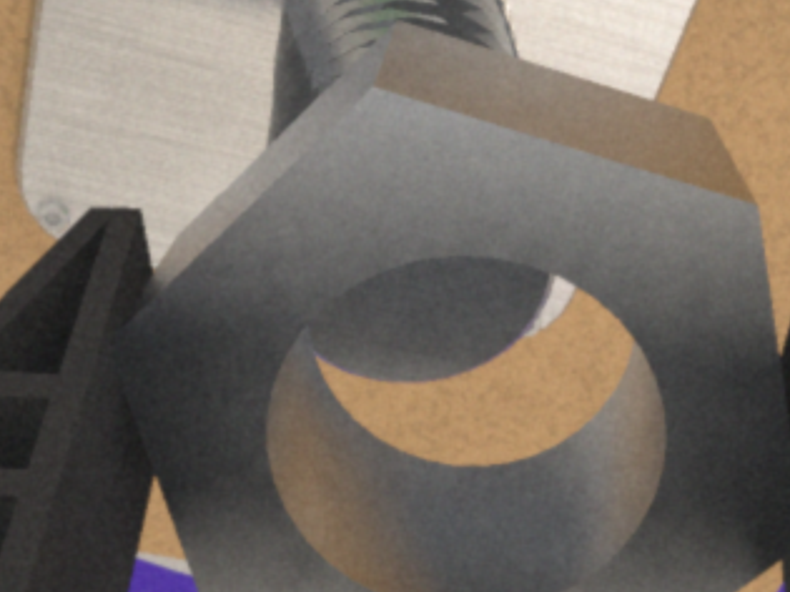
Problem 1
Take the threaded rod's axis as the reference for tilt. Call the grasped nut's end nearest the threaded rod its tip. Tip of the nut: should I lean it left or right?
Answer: Left.
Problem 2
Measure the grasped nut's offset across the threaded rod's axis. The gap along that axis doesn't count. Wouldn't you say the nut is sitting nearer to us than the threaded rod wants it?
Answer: No
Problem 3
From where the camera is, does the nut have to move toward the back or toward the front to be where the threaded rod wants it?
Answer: front
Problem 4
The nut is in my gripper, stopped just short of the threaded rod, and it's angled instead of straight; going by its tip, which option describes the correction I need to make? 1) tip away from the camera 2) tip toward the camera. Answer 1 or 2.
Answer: 2
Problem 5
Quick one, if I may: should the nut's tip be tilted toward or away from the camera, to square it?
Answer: Toward
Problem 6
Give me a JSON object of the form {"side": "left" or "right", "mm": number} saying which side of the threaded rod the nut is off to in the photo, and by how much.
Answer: {"side": "right", "mm": 4}
